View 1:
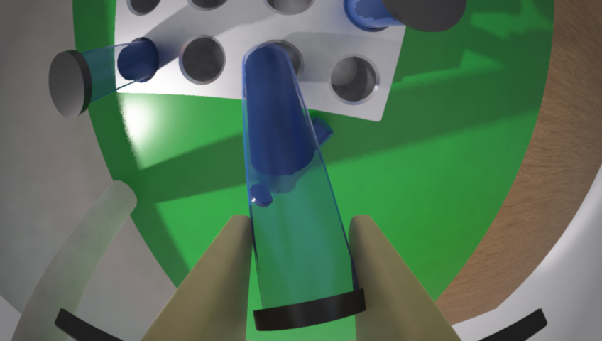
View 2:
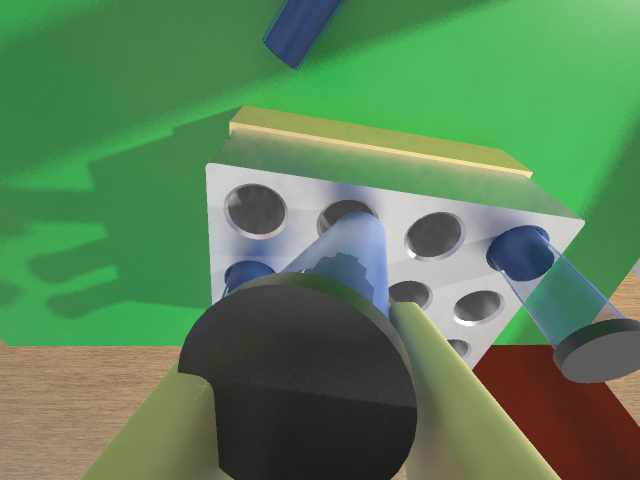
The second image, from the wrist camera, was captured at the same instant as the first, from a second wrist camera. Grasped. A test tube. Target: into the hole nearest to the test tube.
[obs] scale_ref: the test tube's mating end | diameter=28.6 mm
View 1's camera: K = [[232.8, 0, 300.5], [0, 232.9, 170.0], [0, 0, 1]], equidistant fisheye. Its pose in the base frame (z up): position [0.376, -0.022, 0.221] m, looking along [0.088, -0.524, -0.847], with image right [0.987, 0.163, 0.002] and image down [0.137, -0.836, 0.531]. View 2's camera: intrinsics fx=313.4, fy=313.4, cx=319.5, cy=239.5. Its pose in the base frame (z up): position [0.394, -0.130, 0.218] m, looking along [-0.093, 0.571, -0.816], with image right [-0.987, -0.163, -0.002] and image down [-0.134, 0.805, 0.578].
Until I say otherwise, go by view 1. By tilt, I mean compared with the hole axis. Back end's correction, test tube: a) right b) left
b
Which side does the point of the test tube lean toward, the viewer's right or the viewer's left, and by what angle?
The viewer's left, 11°
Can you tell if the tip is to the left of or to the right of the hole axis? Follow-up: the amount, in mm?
5 mm left
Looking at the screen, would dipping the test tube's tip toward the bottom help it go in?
Yes
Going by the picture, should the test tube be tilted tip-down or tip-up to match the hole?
tip-down
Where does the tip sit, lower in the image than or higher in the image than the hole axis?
higher
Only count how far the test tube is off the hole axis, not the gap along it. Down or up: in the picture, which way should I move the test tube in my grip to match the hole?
down
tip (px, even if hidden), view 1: (265, 63)
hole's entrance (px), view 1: (276, 66)
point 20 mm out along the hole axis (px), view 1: (272, 70)
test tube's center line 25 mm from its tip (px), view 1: (270, 87)
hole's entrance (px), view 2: (347, 226)
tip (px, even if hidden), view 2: (358, 238)
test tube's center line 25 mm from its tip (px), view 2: (354, 248)
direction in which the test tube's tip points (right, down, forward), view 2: [0.19, -0.18, 0.96]
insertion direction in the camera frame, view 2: [0.00, -0.58, 0.82]
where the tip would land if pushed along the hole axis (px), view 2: (357, 230)
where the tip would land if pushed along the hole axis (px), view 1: (267, 62)
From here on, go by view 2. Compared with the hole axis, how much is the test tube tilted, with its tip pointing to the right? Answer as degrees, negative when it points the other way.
7
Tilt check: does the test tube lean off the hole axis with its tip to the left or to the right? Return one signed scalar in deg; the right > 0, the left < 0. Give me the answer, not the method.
7
